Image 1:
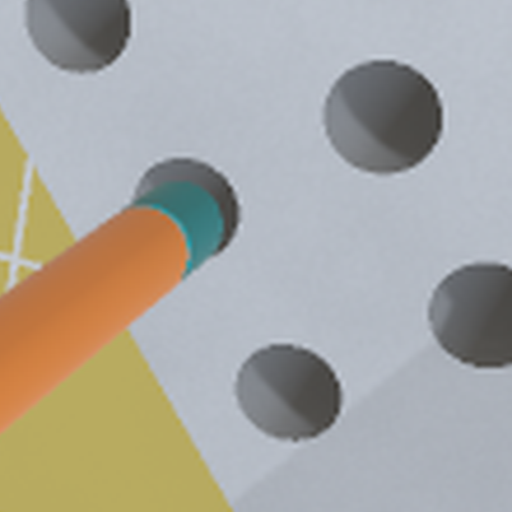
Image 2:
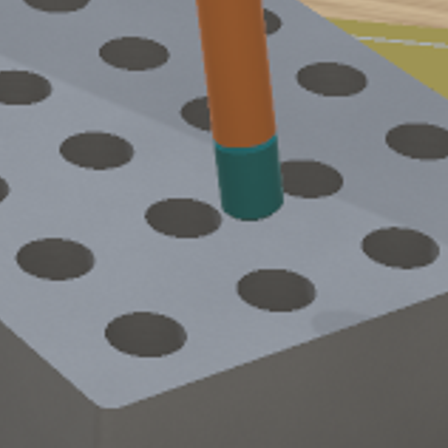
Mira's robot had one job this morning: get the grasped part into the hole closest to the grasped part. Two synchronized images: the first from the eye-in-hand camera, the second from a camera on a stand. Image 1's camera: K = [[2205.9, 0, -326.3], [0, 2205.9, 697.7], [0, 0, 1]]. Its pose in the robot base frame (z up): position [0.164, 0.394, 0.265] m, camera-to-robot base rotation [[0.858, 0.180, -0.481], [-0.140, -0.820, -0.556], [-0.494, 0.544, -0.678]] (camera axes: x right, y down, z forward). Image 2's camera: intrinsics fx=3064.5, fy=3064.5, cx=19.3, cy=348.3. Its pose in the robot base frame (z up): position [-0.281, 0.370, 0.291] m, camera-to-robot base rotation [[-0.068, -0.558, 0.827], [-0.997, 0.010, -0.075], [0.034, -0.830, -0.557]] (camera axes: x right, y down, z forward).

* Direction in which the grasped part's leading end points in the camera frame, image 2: [0.14, 0.83, 0.53]
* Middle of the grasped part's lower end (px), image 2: (253, 208)
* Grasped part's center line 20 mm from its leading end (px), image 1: (116, 273)
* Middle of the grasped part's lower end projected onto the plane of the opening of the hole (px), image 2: (247, 276)
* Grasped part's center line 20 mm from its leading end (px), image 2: (238, 86)
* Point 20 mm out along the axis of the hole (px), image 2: (287, 171)
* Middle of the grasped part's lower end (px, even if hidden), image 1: (181, 223)

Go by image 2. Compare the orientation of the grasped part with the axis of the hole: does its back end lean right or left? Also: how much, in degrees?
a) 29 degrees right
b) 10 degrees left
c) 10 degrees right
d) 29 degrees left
b

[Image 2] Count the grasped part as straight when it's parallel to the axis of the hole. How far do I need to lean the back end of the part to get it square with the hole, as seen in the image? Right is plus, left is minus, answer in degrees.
10°

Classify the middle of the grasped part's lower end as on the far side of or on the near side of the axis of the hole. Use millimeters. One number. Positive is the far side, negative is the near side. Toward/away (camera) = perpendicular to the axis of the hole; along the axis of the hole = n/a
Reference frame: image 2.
3

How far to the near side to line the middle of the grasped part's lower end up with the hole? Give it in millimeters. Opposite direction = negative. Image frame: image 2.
3
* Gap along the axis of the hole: 12 mm
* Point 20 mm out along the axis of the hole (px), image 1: (117, 289)
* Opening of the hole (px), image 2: (276, 290)

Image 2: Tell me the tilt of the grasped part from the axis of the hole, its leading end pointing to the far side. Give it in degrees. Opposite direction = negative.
0
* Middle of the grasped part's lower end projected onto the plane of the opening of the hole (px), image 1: (218, 178)
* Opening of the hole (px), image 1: (185, 210)
